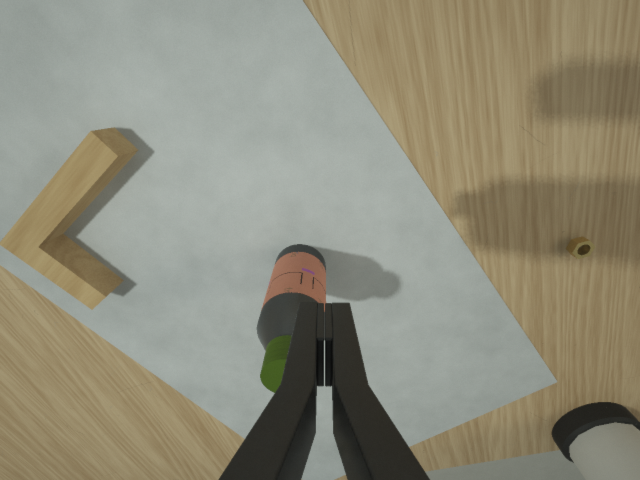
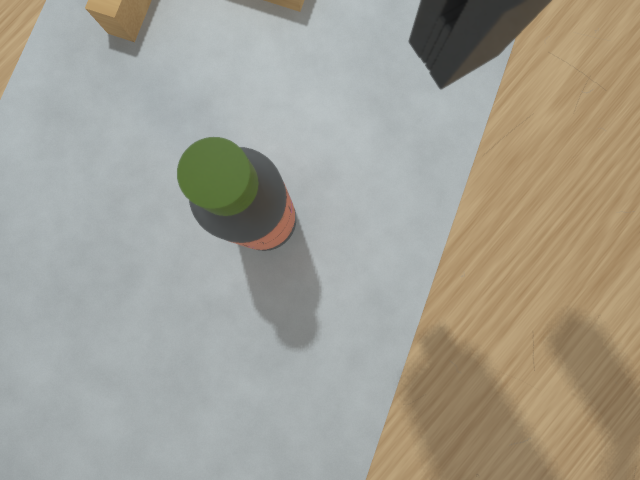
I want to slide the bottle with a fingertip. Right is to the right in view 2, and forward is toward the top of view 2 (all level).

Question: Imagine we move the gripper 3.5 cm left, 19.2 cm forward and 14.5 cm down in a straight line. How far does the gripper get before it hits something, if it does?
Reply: All the way
